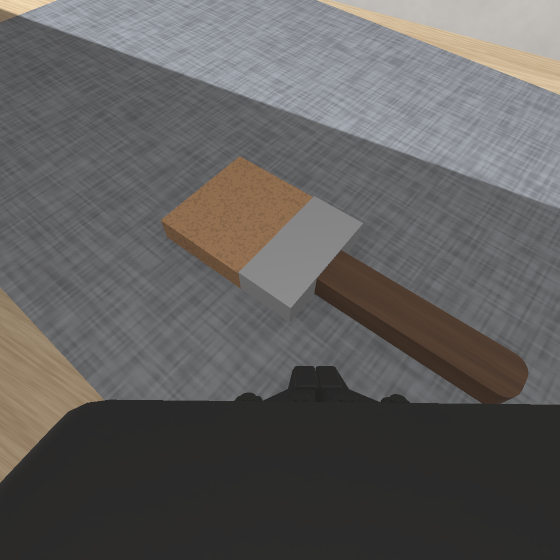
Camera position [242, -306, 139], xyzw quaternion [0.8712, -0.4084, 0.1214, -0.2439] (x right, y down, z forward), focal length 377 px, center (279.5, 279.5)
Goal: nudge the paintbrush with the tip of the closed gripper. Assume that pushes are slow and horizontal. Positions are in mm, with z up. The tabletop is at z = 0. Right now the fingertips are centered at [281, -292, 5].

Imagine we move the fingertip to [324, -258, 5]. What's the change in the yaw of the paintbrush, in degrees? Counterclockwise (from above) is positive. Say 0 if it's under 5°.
0

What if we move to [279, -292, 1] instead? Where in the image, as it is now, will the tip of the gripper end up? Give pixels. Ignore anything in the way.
[309, 392]

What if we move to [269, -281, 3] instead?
[269, 391]

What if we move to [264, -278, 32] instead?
[250, 370]

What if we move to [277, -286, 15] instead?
[296, 372]
